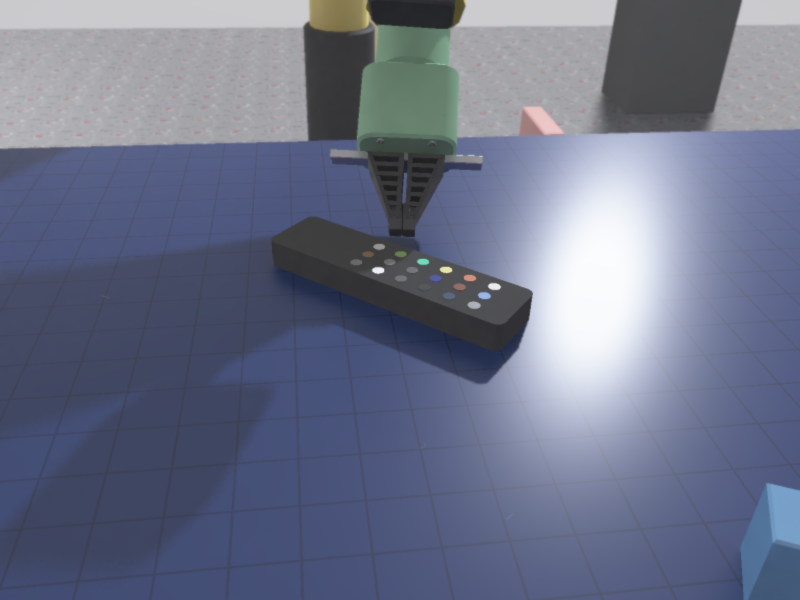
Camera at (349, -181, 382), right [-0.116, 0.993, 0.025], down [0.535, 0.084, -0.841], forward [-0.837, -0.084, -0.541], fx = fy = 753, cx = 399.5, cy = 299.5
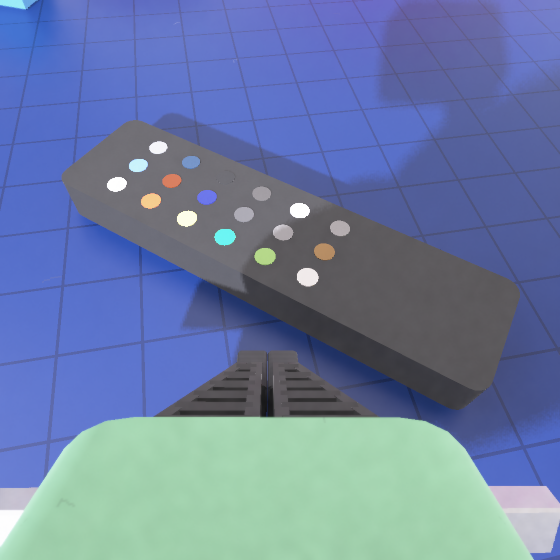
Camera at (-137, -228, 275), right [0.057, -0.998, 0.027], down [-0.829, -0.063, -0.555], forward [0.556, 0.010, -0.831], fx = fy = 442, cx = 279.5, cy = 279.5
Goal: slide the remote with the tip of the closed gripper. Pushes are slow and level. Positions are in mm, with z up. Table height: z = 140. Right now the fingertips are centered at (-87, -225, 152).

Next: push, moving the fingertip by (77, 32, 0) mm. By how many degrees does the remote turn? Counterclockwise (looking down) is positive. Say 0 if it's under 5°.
-18

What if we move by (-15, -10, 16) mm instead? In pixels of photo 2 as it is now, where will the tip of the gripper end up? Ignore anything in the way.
(302, 403)

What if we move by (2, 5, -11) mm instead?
(252, 374)

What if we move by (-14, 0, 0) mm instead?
(263, 413)
